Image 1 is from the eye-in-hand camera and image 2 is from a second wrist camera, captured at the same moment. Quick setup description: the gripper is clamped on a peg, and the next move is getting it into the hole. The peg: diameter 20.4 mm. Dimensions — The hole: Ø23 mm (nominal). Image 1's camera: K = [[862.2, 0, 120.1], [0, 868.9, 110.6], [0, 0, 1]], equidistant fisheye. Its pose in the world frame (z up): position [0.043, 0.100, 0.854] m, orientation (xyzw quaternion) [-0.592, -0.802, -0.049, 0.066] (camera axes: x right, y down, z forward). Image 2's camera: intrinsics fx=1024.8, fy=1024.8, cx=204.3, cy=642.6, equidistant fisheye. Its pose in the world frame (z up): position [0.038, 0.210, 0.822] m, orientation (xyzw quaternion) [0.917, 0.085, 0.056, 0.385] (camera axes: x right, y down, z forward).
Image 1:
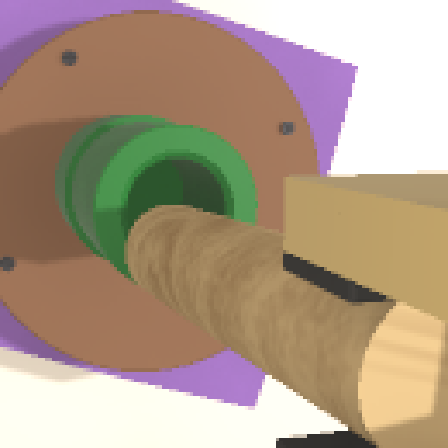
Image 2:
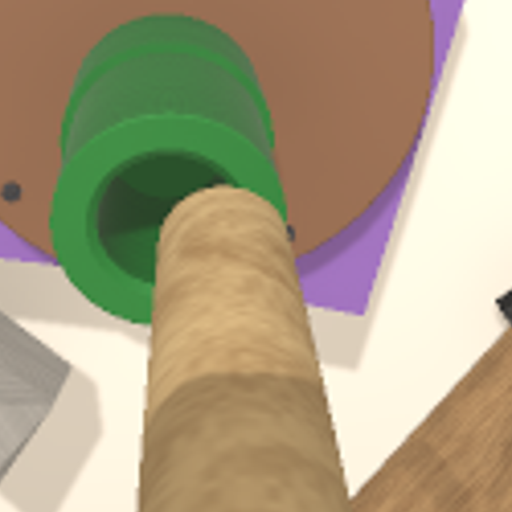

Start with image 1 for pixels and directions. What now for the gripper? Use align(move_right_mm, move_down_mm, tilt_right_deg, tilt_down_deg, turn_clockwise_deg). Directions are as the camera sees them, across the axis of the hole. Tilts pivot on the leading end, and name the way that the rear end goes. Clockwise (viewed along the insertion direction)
align(2.7, -8.3, -4, 1, 0)
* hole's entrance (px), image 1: (177, 209)
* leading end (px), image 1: (171, 250)
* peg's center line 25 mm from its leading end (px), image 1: (208, 268)
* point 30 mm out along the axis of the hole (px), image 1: (213, 227)
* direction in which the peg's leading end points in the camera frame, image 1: [-0.23, 0.02, 0.97]
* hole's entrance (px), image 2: (168, 225)
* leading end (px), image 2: (224, 248)
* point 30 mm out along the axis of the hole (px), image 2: (170, 310)
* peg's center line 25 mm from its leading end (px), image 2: (228, 311)
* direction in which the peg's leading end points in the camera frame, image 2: [-0.01, -0.67, 0.74]
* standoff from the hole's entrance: 5 mm
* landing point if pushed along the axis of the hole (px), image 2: (222, 235)
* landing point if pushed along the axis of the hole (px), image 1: (165, 247)
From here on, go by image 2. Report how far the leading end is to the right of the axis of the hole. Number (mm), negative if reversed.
8
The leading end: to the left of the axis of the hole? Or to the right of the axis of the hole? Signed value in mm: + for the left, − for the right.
-8
